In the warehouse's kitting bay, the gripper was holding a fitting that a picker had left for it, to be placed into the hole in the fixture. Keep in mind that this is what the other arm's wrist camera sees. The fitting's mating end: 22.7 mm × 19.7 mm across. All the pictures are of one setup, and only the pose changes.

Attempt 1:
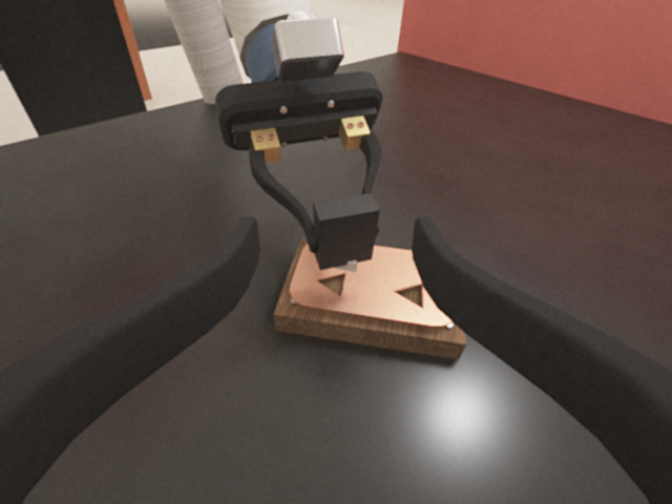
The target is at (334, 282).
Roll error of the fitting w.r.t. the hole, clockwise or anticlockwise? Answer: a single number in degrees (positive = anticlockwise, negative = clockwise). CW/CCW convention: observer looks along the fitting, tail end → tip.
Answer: 26
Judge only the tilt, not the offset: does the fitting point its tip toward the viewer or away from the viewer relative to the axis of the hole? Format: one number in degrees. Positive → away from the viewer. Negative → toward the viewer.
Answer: 6
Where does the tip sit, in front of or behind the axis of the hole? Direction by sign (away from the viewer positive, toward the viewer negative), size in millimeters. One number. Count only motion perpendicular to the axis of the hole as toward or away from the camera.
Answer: -2.7
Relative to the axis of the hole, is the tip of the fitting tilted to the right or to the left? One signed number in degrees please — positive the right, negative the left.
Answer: 0

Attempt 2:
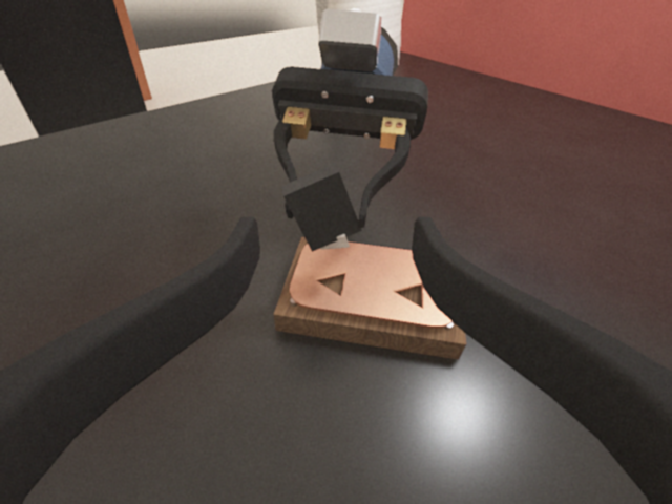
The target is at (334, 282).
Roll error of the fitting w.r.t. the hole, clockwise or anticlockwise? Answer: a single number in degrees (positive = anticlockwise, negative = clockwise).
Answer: 21
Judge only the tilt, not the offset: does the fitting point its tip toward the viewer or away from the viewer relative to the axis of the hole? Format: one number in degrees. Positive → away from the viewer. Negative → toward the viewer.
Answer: -5
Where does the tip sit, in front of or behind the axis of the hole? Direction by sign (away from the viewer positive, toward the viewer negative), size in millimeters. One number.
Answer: 6.5
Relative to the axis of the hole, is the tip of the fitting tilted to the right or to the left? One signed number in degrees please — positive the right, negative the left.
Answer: 23

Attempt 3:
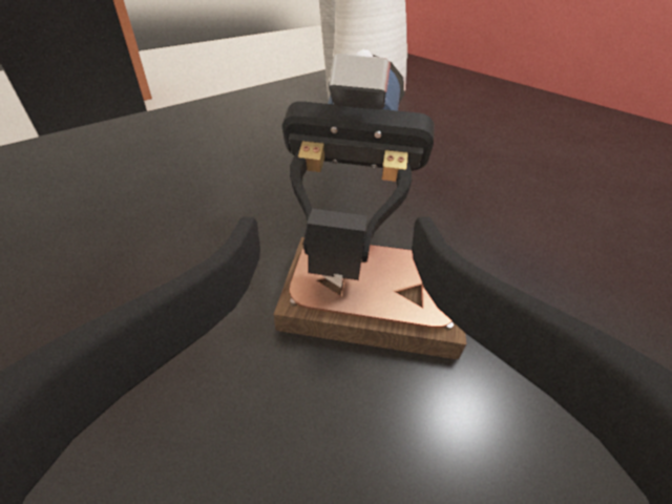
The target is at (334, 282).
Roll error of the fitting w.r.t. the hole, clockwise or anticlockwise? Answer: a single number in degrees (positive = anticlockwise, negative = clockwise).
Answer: 0
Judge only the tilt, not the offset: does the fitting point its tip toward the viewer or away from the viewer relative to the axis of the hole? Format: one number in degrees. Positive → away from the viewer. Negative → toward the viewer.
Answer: 0
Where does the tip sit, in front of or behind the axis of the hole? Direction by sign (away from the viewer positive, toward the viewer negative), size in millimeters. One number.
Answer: 0.0
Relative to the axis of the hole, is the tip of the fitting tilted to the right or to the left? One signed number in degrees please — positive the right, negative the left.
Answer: 0

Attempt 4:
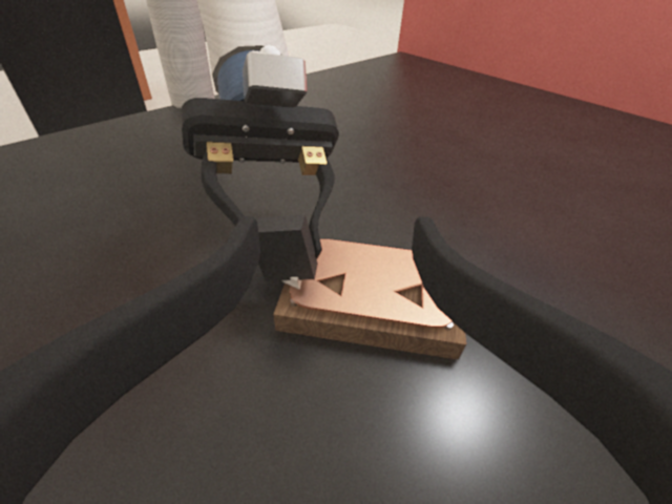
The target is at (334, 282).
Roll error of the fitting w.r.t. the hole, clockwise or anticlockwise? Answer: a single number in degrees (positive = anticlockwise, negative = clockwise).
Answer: 3
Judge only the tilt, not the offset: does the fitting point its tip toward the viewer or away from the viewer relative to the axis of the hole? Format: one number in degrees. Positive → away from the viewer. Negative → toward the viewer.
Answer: -1
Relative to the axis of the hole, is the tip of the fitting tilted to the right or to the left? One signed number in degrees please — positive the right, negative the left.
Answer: 11

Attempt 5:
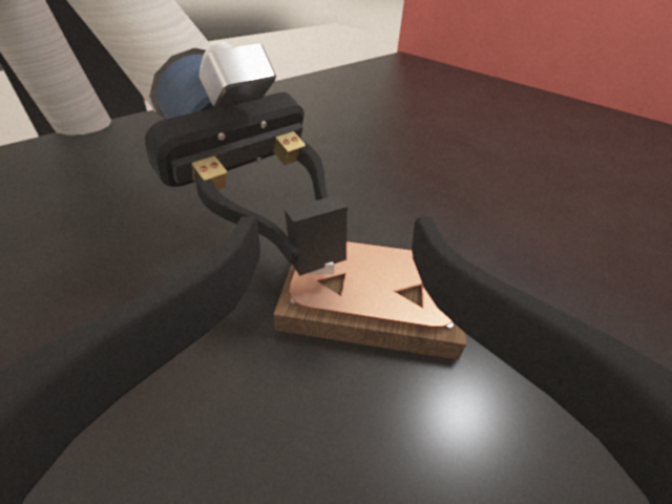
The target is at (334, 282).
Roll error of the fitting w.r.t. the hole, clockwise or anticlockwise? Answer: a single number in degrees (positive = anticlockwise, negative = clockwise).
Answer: 36
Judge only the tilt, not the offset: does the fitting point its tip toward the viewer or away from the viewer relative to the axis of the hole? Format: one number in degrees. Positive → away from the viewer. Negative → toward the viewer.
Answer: -3
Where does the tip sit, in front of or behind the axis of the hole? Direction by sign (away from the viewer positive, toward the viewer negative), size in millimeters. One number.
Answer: 1.6
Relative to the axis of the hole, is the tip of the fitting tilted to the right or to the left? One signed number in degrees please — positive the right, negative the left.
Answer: 3

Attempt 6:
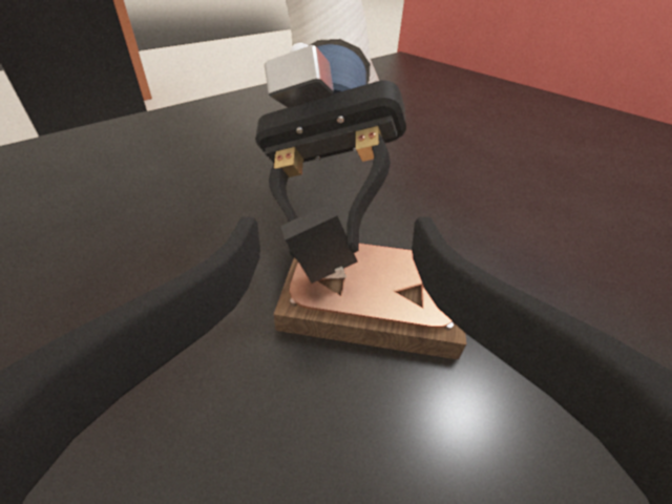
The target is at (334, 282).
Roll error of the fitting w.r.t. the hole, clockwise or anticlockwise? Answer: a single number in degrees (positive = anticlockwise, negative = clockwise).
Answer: 25
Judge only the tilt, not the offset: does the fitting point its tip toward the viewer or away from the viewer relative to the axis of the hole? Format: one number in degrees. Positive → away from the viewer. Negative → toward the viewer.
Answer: 3
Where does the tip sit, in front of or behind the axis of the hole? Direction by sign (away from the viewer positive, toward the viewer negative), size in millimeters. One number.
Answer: 2.9
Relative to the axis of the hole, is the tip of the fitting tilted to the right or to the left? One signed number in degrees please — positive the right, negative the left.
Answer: 22
